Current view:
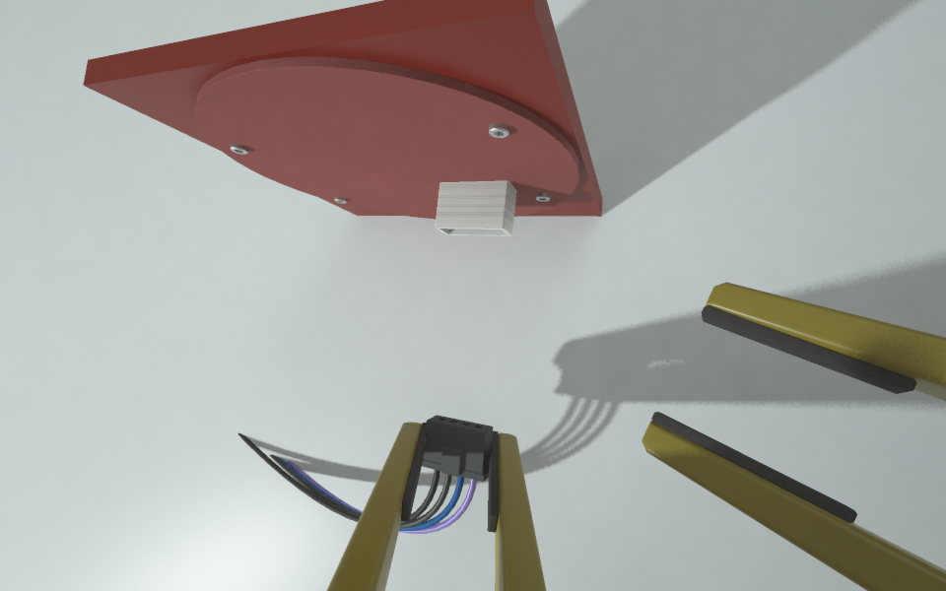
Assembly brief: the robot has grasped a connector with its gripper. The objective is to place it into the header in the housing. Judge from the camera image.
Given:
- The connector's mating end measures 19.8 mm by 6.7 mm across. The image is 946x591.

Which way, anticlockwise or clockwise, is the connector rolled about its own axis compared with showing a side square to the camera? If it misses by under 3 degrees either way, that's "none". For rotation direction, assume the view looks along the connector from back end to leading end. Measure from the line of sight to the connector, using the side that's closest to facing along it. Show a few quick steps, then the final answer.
Across its leading end, its midline runs from (431, 416) to (489, 429)
Square to the camera, that would run from (427, 420) to (491, 425)
So it's rolled about 23° anticlockwise
Final answer: Anticlockwise
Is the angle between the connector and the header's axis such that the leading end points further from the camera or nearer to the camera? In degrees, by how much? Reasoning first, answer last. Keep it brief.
Leading end at (459, 422)
10 mm back along its center line: (457, 454)
If it were straight, that would be at (456, 455)
The difference has a component of 1.0 px further from the camera
At about 0.86 px/mm, that's 1.0 / 0.86 = 1.2 mm
Its back end leans asin(1.2 / 10) = 7° that way, so its leading end points nearer to the camera
Final answer: 7 degrees nearer
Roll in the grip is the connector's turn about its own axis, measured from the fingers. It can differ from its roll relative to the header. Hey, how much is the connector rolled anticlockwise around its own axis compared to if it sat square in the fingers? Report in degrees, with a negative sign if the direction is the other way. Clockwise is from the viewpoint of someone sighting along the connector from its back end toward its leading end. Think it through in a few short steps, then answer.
Across its leading end, its midline runs from (431, 416) to (489, 429)
Square in the fingers, that would run from (428, 420) to (491, 425)
So it's rolled about 22° anticlockwise
Final answer: 22
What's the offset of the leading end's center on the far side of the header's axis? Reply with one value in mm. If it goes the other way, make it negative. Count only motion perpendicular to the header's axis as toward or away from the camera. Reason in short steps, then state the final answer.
Leading end at (459, 422), header at (473, 232)
Gap along the axis ≈ 59.2 mm
Pushed straight in, it lands at (479, 236)
Its miss has a component of 4.1 px further from the camera
Scale that way ≈ 0.7 px/mm
Offset = 4.1 / 0.7 = 5.9 mm
Final answer: 5.9
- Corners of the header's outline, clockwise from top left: (439, 228), (501, 229), (508, 235), (448, 234)
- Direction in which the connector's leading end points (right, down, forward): [0.08, -1.00, -0.02]
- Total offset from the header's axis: 6.2 mm
